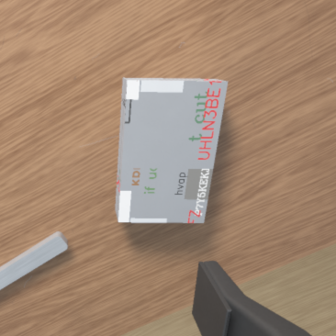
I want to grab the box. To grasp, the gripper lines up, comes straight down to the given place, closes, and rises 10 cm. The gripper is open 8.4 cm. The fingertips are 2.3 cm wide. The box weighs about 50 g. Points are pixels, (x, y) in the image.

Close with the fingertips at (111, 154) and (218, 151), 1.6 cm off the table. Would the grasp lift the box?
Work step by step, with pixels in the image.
Way in: clear.
The fingers overlap it by 1.0 cm from their tips.
Width at the pads: 7.0 cm
Once gripped, the pads press on it head-on.
Weight: about 50 g
Center of mass: (164, 153), 0.1 cm horizontally from the middle of where it's gripped
The pads can hold that.
Answer: Yes.
